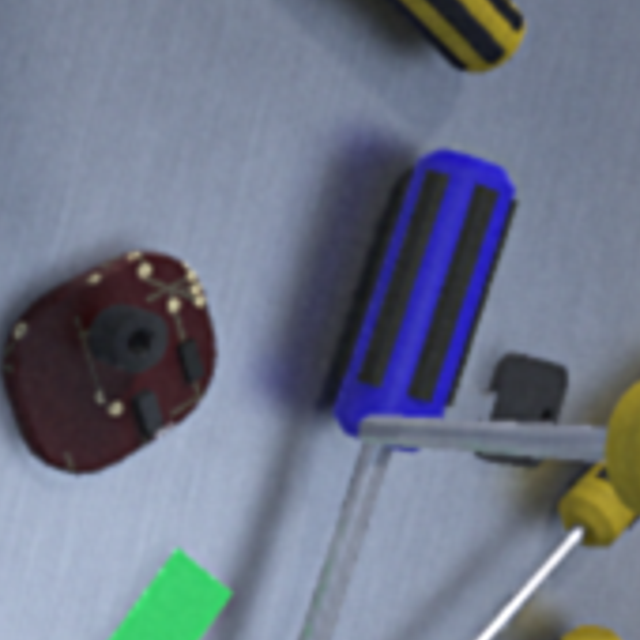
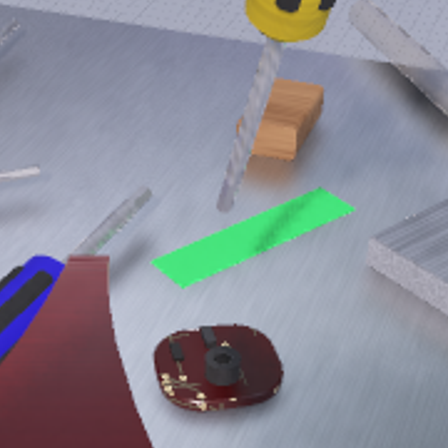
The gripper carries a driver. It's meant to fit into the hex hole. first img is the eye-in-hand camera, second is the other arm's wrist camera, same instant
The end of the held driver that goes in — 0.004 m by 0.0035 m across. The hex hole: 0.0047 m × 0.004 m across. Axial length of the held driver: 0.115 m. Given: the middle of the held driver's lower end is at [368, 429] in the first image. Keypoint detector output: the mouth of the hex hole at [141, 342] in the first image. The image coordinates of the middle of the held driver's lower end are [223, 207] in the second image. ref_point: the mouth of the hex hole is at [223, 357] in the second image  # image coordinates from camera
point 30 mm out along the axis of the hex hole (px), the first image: [283, 388]
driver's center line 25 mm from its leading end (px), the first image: [480, 436]
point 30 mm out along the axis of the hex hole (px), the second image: [227, 266]
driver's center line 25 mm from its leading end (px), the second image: [247, 133]
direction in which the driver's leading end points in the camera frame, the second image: [-0.11, 0.53, 0.84]
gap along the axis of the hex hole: 45 mm
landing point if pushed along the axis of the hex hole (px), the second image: [218, 350]
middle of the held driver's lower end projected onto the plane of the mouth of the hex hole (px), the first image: [150, 356]

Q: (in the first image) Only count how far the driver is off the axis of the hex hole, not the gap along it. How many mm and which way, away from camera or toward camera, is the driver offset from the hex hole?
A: 3 mm away from the camera.

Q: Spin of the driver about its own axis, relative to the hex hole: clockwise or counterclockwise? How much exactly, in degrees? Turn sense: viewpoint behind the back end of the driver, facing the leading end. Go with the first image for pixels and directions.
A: Unclear from this view: somewhere between 17.0° clockwise and 23.0° counterclockwise. A closer look or another angle would help.

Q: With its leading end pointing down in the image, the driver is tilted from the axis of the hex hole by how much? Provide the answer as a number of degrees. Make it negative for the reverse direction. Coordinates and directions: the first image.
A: 8.4

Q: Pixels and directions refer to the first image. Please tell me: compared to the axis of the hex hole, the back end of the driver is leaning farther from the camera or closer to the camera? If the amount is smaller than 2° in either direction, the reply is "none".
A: closer

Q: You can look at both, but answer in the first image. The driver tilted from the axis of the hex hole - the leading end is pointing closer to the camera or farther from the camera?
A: farther
